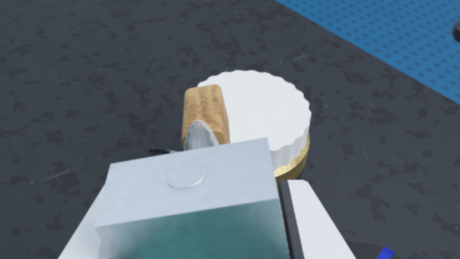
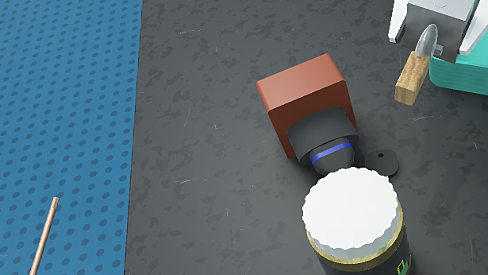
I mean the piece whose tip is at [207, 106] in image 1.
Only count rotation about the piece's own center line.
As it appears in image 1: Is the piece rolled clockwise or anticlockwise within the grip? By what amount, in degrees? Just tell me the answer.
anticlockwise, 12°
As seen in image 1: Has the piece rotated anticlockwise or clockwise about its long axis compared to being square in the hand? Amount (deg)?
anticlockwise, 12°
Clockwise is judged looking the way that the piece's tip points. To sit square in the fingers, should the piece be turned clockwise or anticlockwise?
clockwise
